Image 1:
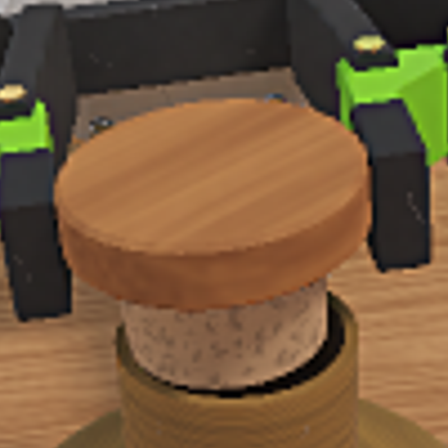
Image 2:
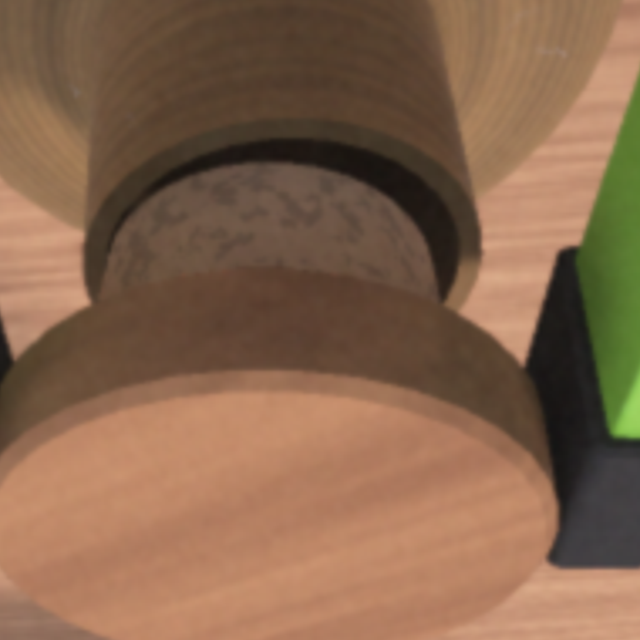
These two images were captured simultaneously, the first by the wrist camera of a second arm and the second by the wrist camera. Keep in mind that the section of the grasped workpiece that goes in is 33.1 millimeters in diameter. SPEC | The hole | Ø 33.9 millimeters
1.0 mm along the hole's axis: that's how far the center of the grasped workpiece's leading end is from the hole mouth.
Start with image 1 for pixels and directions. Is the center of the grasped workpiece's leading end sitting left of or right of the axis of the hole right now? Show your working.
Leading end at (228, 330), hole at (236, 334)
Gap along the axis ≈ 1.0 mm
Pushed straight in, it lands at (228, 336)
Its miss has a component of 8.3 px left
Scale that way ≈ 6.42 px/mm
Offset = 8.3 / 6.42 = 1.3 mm
Answer: left

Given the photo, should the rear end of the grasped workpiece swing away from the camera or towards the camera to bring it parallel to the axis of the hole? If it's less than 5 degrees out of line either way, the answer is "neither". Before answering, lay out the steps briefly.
Leading end at (228, 330)
20 mm back along its center line: (214, 219)
If it were straight, that would be at (222, 219)
The difference has a component of 0.2 px away from the camera
At about 3.32 px/mm, that's 0.2 / 3.32 = 0.1 mm
Its rear end leans asin(0.1 / 20) = 0° that way
Answer: neither

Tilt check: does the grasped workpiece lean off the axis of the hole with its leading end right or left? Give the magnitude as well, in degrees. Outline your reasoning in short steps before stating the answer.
Leading end at (228, 330)
20 mm back along its center line: (214, 219)
If it were straight, that would be at (222, 219)
The difference has a component of 7.7 px left
At about 6.7 px/mm, that's 7.7 / 6.7 = 1.1 mm
Its rear end leans asin(1.1 / 20) = 3° that way, so its leading end points right
Answer: 3 degrees right

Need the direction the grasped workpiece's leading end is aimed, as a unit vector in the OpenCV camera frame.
[0.12, 0.84, 0.52]

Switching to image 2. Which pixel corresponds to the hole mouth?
(283, 275)

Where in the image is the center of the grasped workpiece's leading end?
(269, 286)

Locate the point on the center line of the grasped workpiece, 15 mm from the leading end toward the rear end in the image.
(268, 414)

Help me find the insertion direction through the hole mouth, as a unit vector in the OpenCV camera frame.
[-0.05, -0.83, 0.56]

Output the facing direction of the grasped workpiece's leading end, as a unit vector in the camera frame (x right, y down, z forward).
[0.01, -0.83, 0.56]

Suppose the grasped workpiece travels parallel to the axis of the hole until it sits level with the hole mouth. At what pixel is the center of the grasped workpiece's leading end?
(269, 278)

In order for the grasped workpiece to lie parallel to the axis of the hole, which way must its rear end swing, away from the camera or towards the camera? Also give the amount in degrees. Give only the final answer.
1 degree away
